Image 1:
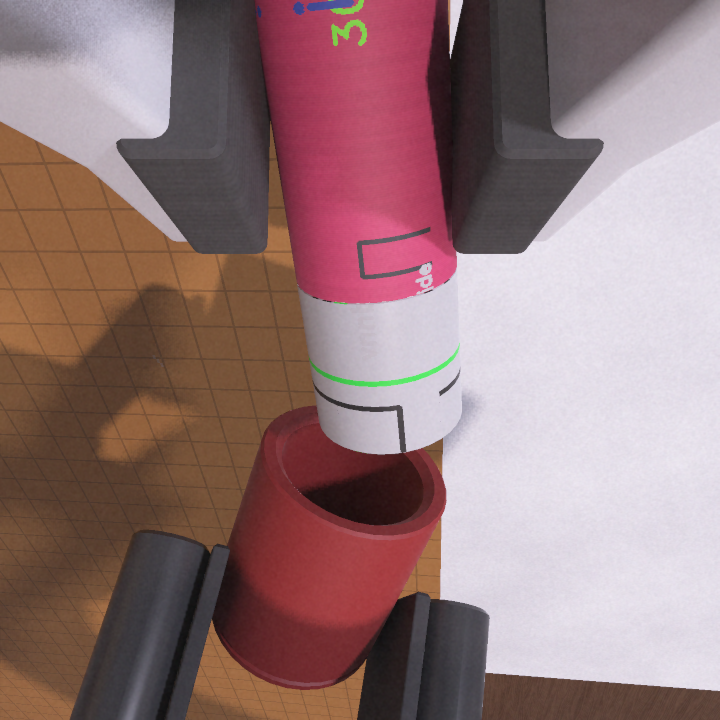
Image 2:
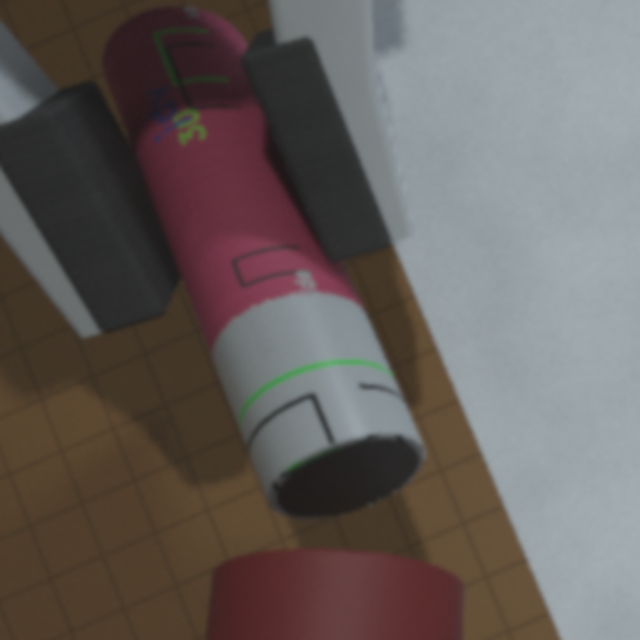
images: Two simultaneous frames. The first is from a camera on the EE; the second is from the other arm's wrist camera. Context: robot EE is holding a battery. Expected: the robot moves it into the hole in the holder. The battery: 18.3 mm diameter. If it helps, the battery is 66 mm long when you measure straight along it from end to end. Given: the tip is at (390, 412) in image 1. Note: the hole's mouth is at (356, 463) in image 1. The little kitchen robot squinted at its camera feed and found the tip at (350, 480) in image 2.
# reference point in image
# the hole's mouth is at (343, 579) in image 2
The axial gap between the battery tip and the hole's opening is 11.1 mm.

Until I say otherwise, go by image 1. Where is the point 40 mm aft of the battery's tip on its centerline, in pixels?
(357, 78)

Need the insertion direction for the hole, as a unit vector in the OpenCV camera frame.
[-0.32, 0.82, 0.47]

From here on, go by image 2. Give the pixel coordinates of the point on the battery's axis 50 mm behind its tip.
(214, 150)

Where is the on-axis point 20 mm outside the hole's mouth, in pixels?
(355, 418)

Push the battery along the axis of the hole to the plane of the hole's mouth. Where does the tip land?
(343, 574)

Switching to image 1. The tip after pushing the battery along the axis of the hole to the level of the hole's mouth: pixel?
(362, 476)

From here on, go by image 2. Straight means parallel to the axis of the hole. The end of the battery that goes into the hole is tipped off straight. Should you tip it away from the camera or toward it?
away

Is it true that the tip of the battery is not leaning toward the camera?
No

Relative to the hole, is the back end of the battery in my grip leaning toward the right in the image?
No

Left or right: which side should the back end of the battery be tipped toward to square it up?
Right

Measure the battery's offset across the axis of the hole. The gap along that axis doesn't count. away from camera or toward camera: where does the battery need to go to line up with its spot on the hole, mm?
away from camera, 3 mm

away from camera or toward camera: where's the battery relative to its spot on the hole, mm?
toward camera, 3 mm

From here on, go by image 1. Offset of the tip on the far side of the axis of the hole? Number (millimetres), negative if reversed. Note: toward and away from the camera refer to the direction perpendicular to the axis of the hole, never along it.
-2

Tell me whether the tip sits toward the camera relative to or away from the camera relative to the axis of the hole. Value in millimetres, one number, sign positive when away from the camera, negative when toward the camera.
-2
